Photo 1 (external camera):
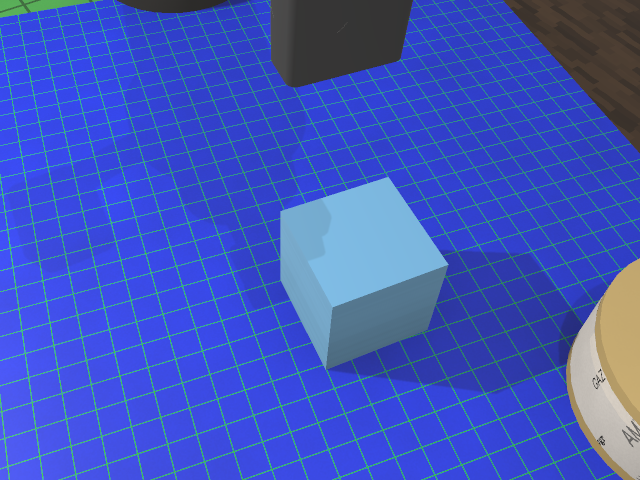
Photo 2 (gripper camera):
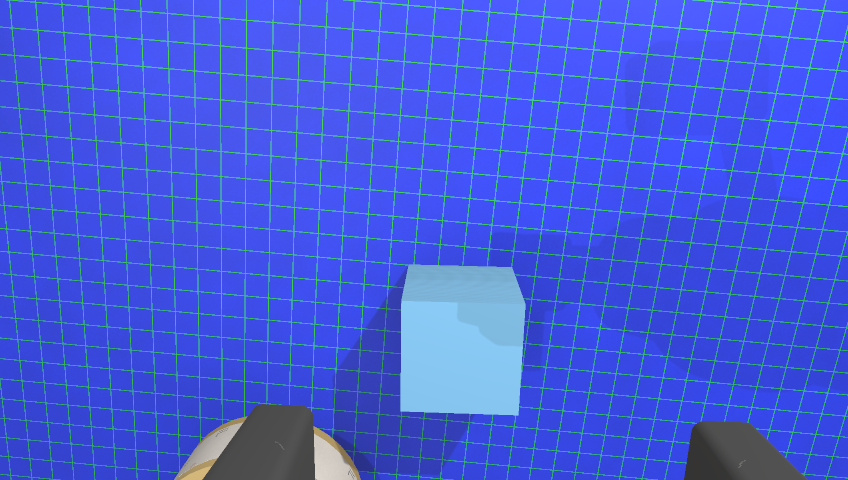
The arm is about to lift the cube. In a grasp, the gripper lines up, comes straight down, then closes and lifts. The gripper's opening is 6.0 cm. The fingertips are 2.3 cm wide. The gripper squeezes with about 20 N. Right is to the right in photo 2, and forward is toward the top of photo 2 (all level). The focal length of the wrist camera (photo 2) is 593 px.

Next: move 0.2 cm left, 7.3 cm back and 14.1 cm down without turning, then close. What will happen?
The fingers miss it, and close on air.

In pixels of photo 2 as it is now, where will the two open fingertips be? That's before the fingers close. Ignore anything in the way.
[389, 408] and [531, 414]

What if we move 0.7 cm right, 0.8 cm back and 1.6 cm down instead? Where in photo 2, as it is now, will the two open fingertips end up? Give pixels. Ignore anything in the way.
[370, 451] and [682, 464]

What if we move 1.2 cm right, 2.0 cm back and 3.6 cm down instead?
[405, 446] and [666, 456]

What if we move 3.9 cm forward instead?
[302, 236] and [713, 248]

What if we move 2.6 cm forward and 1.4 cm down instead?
[324, 292] and [669, 303]
